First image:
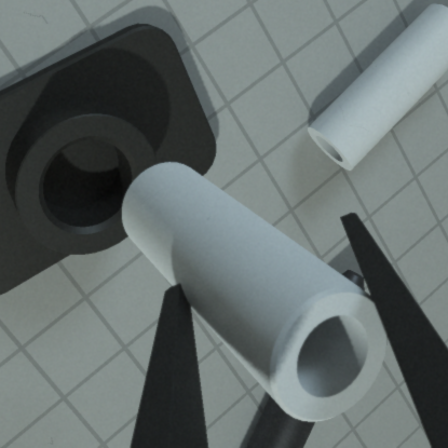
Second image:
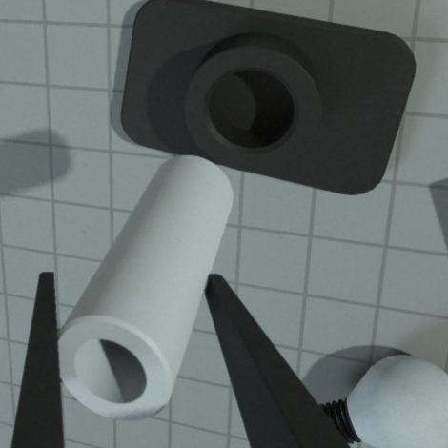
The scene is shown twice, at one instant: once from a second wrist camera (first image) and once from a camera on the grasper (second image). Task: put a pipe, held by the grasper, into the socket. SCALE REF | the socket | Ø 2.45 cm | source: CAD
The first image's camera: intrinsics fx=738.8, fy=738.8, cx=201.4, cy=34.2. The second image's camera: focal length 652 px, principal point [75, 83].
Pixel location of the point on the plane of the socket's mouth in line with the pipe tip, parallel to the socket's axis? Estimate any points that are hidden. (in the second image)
[215, 126]

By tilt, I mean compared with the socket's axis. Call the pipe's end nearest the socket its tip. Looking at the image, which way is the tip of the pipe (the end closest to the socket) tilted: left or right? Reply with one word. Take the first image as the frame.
left

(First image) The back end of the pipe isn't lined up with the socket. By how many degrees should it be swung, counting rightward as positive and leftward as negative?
-2°

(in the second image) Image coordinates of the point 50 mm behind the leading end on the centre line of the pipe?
[131, 323]

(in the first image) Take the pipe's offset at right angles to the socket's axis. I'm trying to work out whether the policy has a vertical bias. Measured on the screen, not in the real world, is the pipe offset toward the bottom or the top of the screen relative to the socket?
Top

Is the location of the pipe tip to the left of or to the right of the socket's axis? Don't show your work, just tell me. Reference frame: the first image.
right

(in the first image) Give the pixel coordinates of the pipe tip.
[165, 206]

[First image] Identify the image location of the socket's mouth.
[89, 185]

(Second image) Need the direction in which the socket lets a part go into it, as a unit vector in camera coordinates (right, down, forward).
[0.32, -0.30, 0.90]

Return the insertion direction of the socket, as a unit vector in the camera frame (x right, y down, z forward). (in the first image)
[-0.39, -0.15, 0.91]

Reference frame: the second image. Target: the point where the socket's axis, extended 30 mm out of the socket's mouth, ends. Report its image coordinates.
[240, 152]

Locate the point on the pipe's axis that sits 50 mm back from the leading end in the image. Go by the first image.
[287, 315]

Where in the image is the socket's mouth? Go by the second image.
[250, 111]

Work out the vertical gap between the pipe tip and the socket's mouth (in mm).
44.1 mm

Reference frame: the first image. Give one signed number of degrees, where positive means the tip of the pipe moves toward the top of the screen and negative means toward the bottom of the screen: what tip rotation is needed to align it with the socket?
2

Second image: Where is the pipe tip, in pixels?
[191, 193]

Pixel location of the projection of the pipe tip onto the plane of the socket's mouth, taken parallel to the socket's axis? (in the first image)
[109, 146]

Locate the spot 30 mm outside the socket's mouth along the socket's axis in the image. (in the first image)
[122, 229]

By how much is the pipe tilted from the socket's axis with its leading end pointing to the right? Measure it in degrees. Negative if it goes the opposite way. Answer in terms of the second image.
2

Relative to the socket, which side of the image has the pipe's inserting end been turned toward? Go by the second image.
Right
